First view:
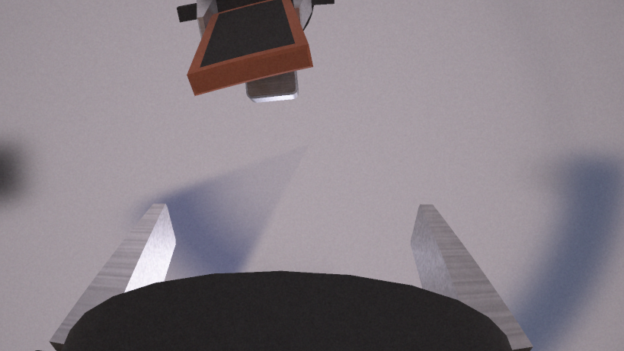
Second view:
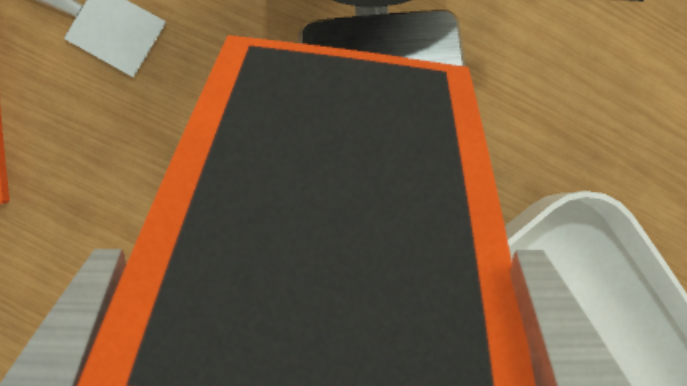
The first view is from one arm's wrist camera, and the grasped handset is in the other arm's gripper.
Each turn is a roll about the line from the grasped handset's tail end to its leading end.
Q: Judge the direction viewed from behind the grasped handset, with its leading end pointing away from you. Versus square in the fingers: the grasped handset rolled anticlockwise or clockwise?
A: clockwise
